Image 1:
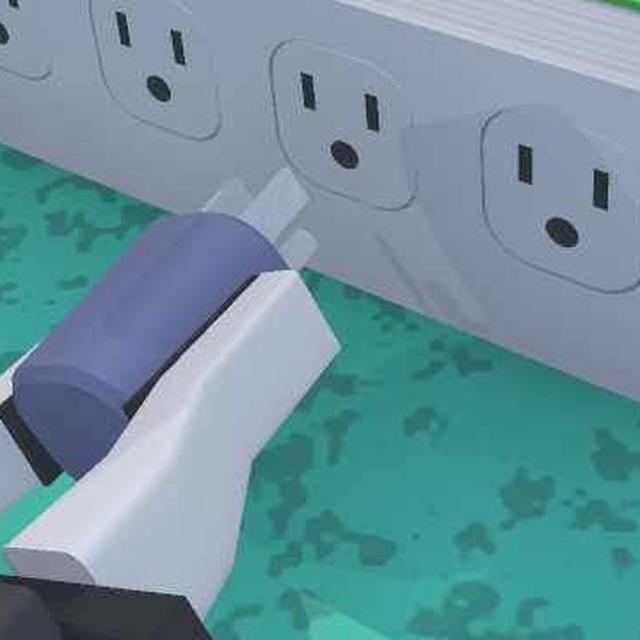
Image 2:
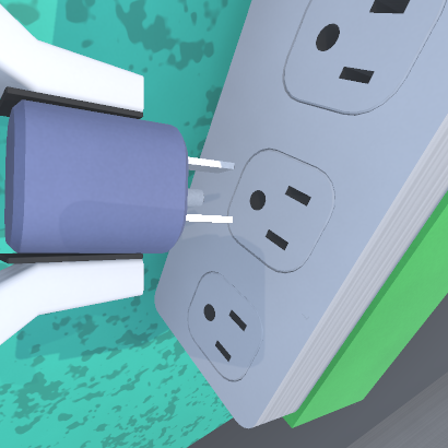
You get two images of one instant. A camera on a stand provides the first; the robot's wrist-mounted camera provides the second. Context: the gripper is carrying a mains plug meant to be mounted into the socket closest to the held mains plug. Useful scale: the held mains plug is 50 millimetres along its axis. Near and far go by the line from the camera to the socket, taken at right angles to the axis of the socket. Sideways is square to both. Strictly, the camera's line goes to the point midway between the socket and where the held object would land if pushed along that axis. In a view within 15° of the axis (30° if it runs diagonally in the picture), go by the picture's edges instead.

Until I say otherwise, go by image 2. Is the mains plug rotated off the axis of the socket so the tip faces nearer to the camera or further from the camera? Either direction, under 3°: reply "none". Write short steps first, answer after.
Tip at (213, 196)
50 mm back along its center line: (8, 179)
If it were straight, that would be at (11, 183)
The difference has a component of 4.4 px further from the camera
At about 0.92 px/mm, that's 4.4 / 0.92 = 4.8 mm
Its rear end leans asin(4.8 / 50) = 6° that way, so its tip points nearer to the camera
=> Nearer

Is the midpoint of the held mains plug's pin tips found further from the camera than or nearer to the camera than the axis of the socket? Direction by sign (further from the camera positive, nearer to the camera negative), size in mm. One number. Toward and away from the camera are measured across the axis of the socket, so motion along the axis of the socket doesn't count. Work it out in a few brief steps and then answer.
Image 2: tip at (213, 196), socket at (272, 209)
Image 1: tip at (288, 210), socket at (342, 127)
Let g be the gap along the axis, d the offset away from image 2's camera, and s the offset downward in image 2
s ≈ -2.6 mm
In image 2 it looks 14.5 mm out along the axis: 0.64 g + 0.77 d + 0.01 s = 14.5
In image 1 it looks 3.6 mm across the axis (down is positive): 0.88 d + 0.48 s = 3.6
Solving: g = 16.1 mm, d = 5.5 mm
=> +5.5

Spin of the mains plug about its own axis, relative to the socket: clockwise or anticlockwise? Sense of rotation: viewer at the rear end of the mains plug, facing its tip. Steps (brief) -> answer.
Across its tip, its midline runs from (212, 223) to (214, 168)
Matched to the socket, that would run from (205, 220) to (222, 170)
So it's rolled about 29° anticlockwise
=> Anticlockwise

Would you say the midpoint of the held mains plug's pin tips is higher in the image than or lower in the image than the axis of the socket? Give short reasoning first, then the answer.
Tip at (213, 196), socket at (272, 209)
Gap along the axis ≈ 16.1 mm
Pushed straight in, it lands at (257, 199)
Its miss has a component of 9.5 px toward the top of the picture
Scale that way ≈ 3.68 px/mm
Offset = 9.5 / 3.68 = 2.6 mm
=> Higher

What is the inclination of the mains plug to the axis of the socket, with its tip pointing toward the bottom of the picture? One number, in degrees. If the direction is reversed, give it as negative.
+1
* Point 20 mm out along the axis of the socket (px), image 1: (271, 195)
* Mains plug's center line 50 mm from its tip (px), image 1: (90, 444)
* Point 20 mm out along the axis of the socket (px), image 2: (215, 206)
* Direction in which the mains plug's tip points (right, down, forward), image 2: [0.92, 0.02, 0.40]
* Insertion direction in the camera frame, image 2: [0.87, -0.01, 0.48]
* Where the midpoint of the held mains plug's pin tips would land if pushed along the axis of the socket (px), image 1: (343, 155)

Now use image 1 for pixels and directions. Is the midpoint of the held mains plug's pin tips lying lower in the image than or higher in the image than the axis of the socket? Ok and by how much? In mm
Lower, 3.5 mm

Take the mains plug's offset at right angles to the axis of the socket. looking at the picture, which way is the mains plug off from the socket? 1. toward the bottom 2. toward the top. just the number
1
